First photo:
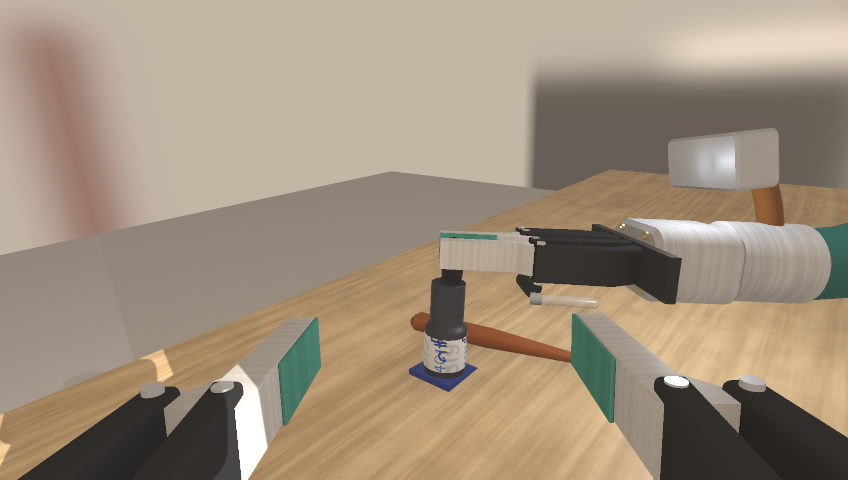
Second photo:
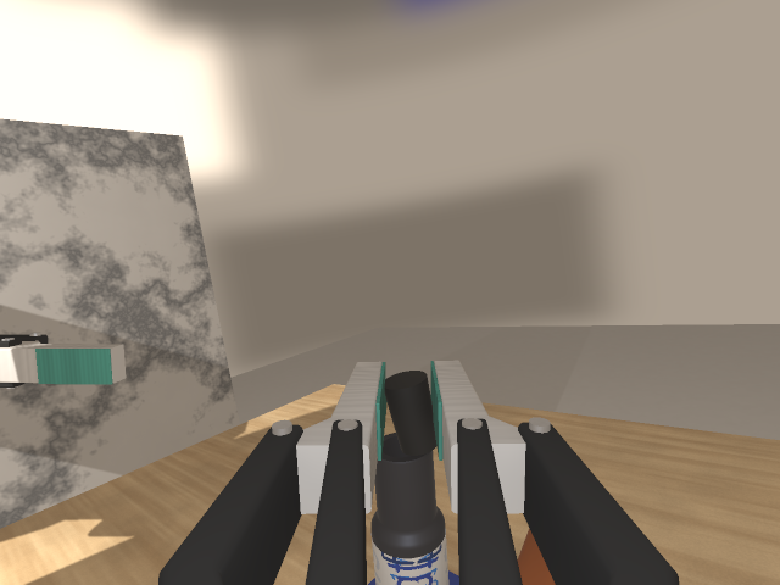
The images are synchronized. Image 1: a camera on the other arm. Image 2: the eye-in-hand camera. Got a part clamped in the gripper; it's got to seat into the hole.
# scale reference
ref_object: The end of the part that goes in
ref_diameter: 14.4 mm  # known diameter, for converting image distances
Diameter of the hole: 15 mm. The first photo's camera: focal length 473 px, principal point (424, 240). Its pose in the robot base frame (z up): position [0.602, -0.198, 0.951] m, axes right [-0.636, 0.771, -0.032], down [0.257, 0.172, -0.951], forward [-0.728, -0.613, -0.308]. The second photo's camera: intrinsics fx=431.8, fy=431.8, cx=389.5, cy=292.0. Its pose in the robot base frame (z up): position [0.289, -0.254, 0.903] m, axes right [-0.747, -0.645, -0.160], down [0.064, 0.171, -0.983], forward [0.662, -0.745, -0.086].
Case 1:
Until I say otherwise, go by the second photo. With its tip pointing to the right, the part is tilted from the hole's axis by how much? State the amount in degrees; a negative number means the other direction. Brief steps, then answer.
Tip at (419, 445)
20 mm back along its center line: (407, 390)
If it were straight, that would be at (415, 389)
The difference has a component of 8.7 px to the left
At about 3.0 px/mm, that's 8.7 / 3.0 = 2.9 mm
Its rear end leans asin(2.9 / 20) = 8° that way, so its tip points to the right
Final answer: 8
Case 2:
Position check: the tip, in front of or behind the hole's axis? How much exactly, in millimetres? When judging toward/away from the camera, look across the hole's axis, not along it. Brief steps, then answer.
The second photo: tip at (419, 445), hole at (402, 445)
The first photo: tip at (451, 277), hole at (448, 281)
Let g be the gap along the axis, d the offset away from the second photo's camera, and s the offset to the right in the second photo
s ≈ 6.0 mm
In the second photo it looks -0.2 mm out along the axis: 0.88 g + 0.48 d - 0.01 s = -0.2
In the first photo it looks 1.8 mm across the axis (right is positive): -1.0 d - 0.07 s = 1.8
Solving: g = 1.1 mm, d = -2.2 mm
Final answer: 2.2 mm in front
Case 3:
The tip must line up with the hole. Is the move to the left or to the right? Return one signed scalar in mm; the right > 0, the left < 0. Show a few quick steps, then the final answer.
Tip at (419, 445), hole at (402, 445)
Gap along the axis ≈ 1.1 mm
Pushed straight in, it lands at (419, 448)
Its miss has a component of 17.4 px to the right
Scale that way ≈ 2.91 px/mm
Offset = 17.4 / 2.91 = 6.0 mm
Final answer: -6.0
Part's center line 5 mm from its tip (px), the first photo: (452, 270)
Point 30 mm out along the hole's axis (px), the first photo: (451, 233)
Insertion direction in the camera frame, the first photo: [-0.04, 0.97, 0.22]
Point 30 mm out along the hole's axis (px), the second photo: (395, 363)
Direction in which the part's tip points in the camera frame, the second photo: [0.22, 0.96, 0.16]
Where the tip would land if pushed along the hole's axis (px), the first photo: (451, 279)
